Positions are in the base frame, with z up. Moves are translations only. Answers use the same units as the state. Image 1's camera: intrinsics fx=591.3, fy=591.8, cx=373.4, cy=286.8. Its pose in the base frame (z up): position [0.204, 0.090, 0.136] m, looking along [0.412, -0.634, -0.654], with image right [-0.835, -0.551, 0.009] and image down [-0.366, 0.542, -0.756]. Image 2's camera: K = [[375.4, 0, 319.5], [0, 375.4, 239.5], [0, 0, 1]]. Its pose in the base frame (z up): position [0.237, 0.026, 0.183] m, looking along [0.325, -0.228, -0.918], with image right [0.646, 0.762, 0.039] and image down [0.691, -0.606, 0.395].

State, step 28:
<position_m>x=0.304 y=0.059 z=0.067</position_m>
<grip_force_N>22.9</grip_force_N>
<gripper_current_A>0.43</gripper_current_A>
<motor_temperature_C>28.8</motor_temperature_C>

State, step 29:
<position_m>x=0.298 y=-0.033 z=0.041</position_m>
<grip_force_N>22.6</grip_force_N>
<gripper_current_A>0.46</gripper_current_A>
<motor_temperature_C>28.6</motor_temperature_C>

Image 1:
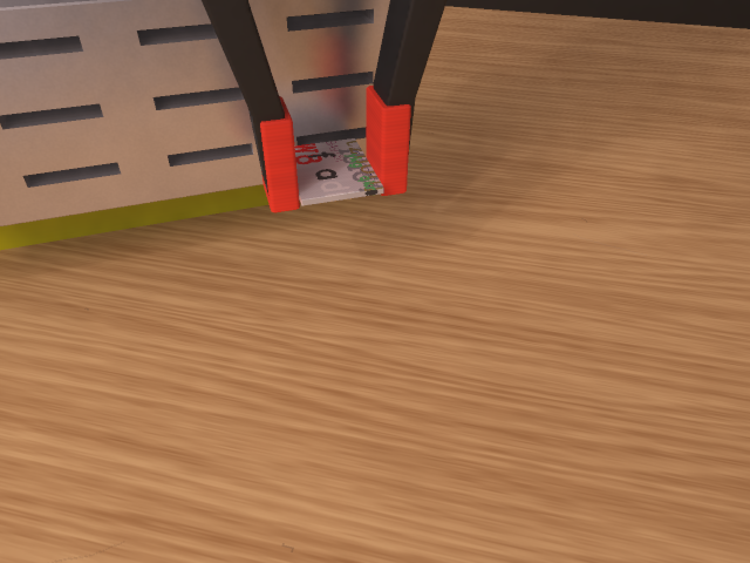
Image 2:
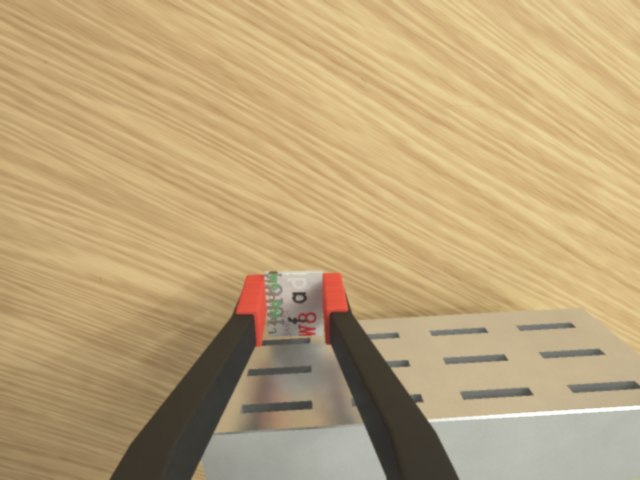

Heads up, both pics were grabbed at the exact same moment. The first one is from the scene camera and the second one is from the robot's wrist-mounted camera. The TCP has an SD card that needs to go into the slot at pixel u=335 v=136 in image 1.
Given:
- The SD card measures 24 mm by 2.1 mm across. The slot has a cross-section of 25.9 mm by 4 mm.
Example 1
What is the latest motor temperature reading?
28.6 C

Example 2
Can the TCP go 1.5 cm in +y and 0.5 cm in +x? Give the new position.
x=0.303 y=-0.018 z=0.041

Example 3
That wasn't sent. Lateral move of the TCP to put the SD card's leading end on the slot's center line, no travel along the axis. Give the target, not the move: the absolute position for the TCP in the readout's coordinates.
x=0.294 y=-0.038 z=0.042
